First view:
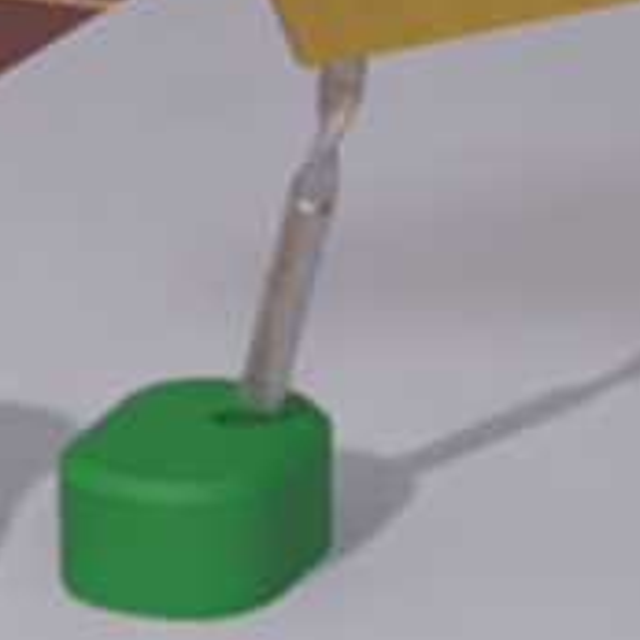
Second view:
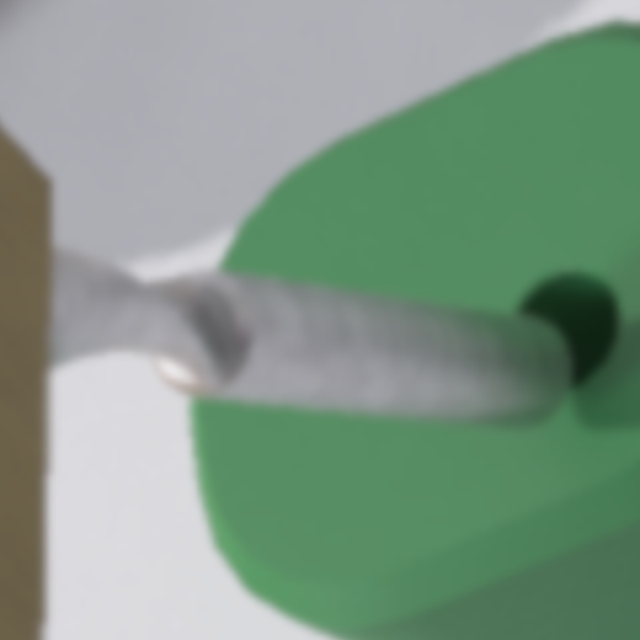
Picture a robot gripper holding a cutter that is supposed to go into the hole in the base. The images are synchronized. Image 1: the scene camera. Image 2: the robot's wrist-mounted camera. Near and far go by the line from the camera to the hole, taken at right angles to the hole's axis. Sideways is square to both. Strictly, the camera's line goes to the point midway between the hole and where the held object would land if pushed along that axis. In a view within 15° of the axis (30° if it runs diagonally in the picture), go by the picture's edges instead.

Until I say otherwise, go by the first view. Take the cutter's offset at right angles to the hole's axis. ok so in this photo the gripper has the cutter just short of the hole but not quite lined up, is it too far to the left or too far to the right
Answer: too far to the right

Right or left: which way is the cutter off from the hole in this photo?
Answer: It's off to the right.

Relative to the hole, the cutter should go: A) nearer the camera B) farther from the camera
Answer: B

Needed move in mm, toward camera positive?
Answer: -2 mm

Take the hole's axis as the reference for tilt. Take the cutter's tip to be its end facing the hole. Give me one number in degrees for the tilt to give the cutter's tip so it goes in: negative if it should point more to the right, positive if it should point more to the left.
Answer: -13.0°

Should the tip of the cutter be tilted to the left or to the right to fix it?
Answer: The tip should be tilted to the right.

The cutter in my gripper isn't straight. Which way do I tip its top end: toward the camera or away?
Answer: Away from the camera.

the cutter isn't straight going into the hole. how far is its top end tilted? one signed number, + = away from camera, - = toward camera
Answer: -7.2°

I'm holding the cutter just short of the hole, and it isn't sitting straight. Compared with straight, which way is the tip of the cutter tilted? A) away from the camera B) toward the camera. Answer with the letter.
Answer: A
